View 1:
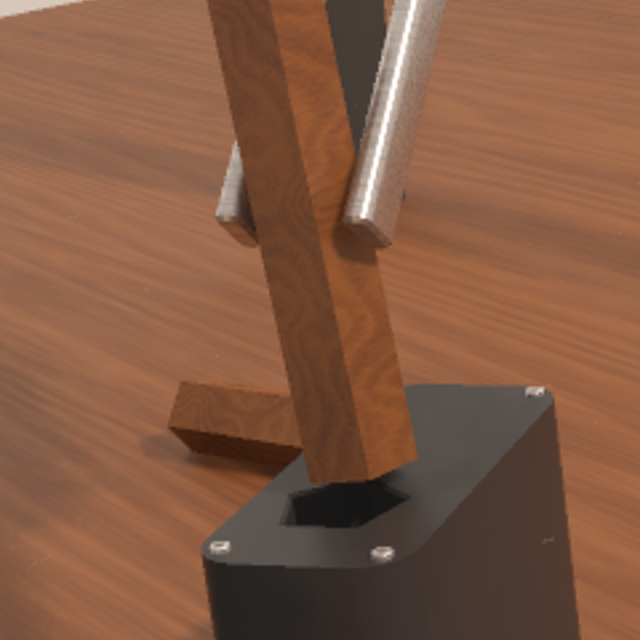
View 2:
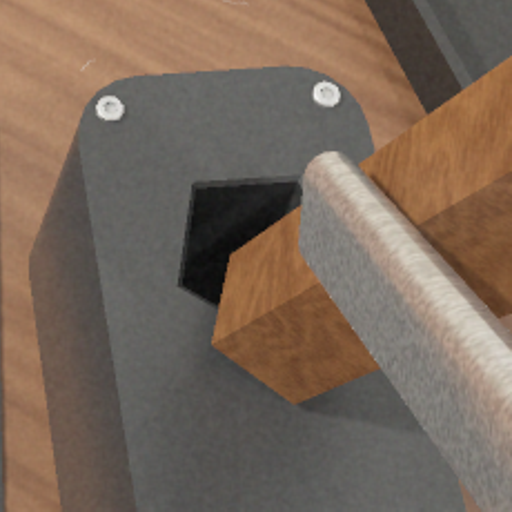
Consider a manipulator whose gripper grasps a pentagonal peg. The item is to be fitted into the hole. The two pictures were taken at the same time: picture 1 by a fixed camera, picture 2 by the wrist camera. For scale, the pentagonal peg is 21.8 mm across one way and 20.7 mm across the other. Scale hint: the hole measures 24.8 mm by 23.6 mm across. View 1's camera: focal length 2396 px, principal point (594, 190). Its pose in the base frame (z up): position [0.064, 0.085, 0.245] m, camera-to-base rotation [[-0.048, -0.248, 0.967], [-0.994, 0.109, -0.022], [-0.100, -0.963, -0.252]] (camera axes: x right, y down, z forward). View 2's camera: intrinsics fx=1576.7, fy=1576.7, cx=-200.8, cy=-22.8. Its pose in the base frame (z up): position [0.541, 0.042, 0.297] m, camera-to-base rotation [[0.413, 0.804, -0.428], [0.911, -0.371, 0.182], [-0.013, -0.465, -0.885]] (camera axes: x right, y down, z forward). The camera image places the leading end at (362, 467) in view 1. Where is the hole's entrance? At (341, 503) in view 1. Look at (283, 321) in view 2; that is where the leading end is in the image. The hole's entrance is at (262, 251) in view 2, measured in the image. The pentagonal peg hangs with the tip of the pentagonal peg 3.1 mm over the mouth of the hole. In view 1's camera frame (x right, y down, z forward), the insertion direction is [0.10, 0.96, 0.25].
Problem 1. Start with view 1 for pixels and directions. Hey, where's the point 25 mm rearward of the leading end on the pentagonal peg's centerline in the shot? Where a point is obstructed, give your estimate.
(336, 346)
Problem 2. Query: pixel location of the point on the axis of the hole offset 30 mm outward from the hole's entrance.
(321, 358)
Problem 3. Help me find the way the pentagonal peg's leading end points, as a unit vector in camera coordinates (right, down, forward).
[0.19, 0.97, 0.15]
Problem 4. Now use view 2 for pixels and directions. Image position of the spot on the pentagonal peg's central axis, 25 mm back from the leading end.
(359, 279)
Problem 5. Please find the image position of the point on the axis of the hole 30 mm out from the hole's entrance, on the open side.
(320, 179)
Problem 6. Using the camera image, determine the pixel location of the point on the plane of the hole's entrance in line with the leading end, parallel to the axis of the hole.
(278, 327)
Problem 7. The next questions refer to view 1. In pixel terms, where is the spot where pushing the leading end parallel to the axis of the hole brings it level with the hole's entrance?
(364, 481)
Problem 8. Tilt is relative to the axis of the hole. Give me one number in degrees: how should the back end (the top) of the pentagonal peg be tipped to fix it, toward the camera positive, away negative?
+6°
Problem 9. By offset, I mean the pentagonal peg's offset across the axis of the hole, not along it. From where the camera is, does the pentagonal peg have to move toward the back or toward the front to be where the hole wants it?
front
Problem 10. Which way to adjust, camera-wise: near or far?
Near.
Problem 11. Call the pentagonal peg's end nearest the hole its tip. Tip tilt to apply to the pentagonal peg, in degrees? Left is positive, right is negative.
+4°
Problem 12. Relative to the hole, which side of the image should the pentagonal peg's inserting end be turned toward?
Left
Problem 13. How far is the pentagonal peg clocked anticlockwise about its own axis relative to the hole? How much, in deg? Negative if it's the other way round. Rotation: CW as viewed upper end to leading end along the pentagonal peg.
-4
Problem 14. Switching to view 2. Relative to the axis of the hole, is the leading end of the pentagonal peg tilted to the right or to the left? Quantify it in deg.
left, 7°
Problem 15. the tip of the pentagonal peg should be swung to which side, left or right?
right
